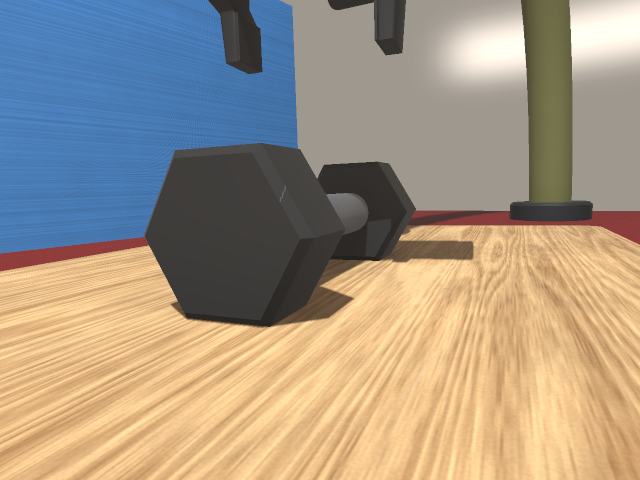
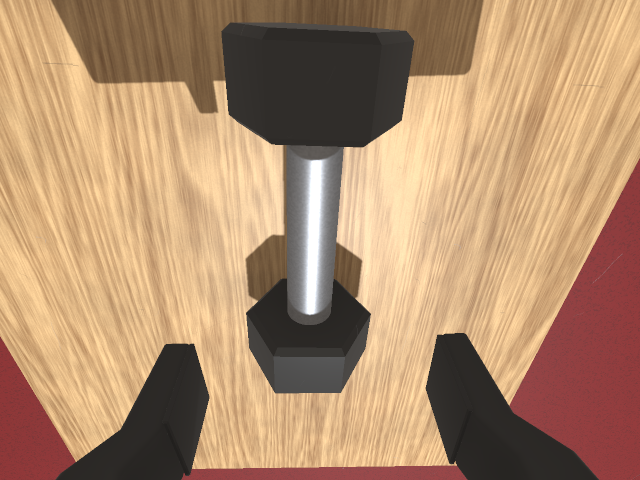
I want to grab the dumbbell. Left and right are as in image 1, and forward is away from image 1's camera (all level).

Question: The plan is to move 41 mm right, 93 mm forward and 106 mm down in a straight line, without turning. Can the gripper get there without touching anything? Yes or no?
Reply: No
